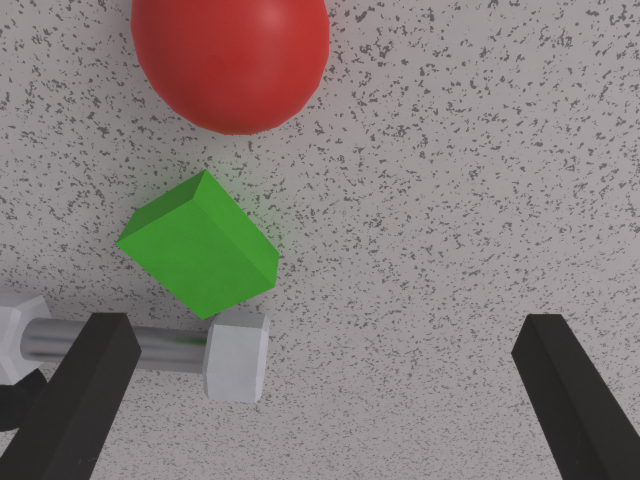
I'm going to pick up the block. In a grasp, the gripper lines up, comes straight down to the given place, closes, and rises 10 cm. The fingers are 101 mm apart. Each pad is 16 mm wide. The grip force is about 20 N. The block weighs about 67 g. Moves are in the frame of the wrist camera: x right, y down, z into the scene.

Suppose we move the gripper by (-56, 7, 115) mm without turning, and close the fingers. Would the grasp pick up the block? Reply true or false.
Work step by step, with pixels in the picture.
Open fingertips: (122, 300) and (312, 300)
Their height above the table: 20 mm
Way in: clear.
The fingers overlap it by 6 mm from their tips.
They meet a corner or a slope.
That's too steep for friction to hold.
Answer: false
